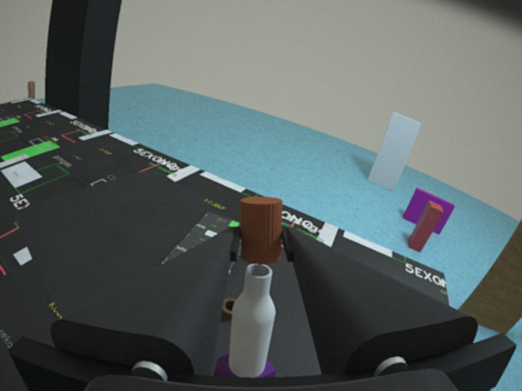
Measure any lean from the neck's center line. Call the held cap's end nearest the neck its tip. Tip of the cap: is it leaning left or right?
Right.

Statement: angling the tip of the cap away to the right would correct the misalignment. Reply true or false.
false

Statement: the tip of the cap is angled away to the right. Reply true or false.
true

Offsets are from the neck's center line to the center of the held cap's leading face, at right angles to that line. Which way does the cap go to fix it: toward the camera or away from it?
Away from the camera, 4.0 mm.

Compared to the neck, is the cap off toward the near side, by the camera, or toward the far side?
Toward the near side, 4.0 mm.

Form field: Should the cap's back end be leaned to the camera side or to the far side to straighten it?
The back end should be leaned 8° to the camera side.

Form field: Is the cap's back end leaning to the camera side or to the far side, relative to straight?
The back end leans 8° to the far side.
